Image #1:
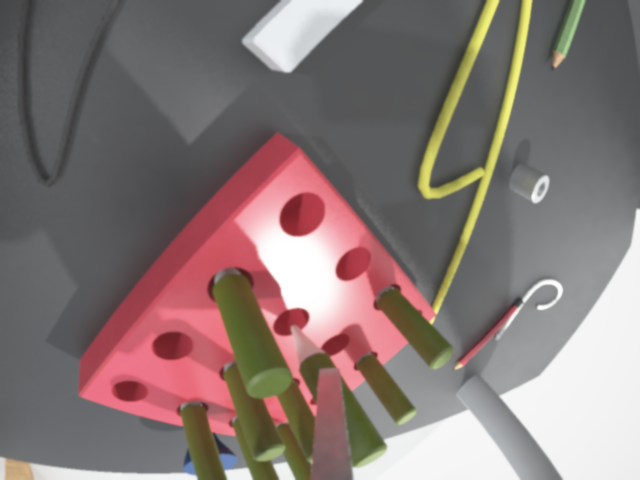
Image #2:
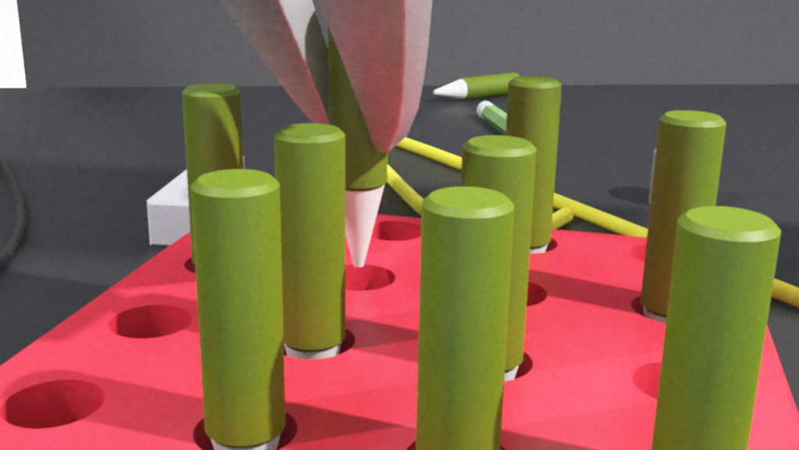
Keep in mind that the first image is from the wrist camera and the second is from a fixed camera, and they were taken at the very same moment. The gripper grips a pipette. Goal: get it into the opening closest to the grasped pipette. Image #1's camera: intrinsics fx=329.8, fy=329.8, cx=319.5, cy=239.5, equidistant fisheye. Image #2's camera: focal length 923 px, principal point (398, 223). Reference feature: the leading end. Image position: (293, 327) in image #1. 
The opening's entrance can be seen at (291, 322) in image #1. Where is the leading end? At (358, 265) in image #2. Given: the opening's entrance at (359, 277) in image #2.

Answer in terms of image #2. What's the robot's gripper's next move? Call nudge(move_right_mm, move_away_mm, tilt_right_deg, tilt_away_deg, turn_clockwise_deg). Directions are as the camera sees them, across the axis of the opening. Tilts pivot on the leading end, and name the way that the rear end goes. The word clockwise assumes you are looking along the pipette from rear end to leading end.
nudge(0.3, 0.1, 0, 0, 0)
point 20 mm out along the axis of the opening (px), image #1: (312, 358)
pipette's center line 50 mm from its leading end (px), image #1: (354, 431)
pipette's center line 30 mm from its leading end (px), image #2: (358, 137)
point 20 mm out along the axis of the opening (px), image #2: (359, 193)
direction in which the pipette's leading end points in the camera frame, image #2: [-0.01, 0.95, 0.32]
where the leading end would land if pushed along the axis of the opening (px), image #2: (358, 277)
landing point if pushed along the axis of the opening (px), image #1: (291, 322)
